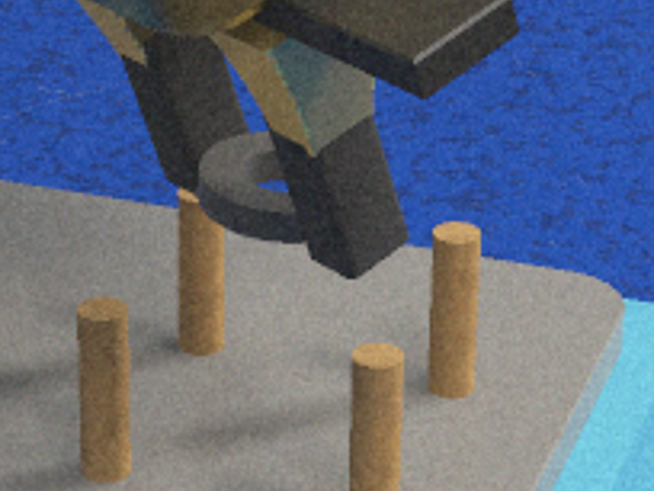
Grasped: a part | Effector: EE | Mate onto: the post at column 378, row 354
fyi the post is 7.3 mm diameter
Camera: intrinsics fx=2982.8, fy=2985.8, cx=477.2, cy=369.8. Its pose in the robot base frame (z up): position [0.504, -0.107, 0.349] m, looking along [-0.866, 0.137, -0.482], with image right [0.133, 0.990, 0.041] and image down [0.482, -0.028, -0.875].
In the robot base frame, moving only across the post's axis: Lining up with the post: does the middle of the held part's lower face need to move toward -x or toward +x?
+x

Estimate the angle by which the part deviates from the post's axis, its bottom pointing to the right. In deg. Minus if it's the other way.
-3

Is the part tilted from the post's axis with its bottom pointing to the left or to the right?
Left

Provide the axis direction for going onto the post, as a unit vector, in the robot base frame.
[0.00, 0.00, -1.00]

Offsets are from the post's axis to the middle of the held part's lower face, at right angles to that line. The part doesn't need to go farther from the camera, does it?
No, it doesn't.

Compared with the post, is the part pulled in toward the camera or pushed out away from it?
Pushed out

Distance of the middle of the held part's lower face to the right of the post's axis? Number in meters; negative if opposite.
-0.0136

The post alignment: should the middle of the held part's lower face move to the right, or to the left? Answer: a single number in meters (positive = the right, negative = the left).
0.0136

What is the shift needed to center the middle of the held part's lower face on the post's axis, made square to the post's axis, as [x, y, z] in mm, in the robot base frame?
[10.2, 12.6, 0.0]
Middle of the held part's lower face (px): x=283, y=202
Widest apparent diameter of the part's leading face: 170 px
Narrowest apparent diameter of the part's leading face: 81 px
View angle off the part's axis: 61 deg
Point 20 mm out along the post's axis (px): x=381, y=225
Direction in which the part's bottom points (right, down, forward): [-0.09, 0.85, 0.52]
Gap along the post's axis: 0.0190 m
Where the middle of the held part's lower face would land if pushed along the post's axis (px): x=281, y=323
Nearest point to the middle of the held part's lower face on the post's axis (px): x=381, y=232
